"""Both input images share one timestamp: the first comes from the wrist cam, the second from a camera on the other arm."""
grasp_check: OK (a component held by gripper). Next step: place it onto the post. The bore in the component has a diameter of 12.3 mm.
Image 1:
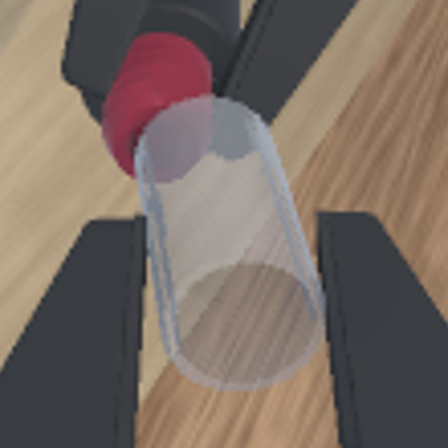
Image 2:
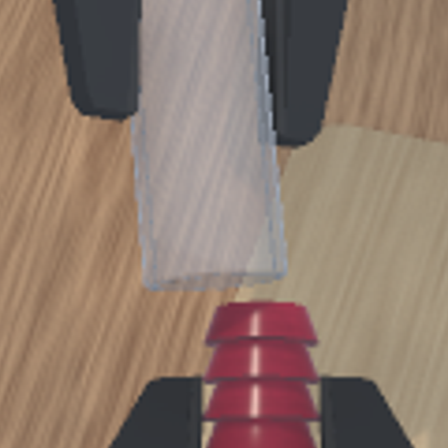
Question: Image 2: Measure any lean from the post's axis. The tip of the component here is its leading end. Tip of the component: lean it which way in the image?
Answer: Left
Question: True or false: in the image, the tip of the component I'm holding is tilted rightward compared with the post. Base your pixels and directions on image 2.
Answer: True
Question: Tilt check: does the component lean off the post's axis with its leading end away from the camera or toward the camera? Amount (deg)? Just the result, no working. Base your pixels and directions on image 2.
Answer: away, 4 deg
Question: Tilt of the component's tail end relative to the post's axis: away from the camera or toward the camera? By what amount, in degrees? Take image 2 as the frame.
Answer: toward, 4 deg
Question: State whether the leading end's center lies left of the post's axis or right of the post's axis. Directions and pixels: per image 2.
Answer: left
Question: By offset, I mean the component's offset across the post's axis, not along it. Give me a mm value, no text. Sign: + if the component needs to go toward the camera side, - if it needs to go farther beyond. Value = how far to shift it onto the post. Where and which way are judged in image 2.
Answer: -2
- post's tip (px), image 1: (156, 145)
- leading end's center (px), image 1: (204, 158)
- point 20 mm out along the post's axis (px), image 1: (150, 249)
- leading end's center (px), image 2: (216, 282)
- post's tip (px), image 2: (261, 308)
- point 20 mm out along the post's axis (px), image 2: (261, 119)
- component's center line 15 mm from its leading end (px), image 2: (203, 137)
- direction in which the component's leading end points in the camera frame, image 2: [0.10, 0.98, -0.17]
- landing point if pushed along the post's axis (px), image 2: (216, 304)
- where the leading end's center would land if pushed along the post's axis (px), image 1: (204, 147)
